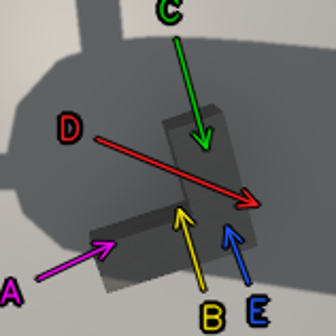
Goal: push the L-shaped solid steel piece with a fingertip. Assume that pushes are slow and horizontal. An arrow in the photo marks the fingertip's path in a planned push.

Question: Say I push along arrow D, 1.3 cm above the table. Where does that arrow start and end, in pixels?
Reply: From [96, 139] to [256, 204]

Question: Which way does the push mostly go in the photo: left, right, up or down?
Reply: right

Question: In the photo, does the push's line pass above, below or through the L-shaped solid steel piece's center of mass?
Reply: Above it

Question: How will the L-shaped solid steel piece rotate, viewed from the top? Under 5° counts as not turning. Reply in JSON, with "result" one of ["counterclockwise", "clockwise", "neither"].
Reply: {"result": "clockwise"}
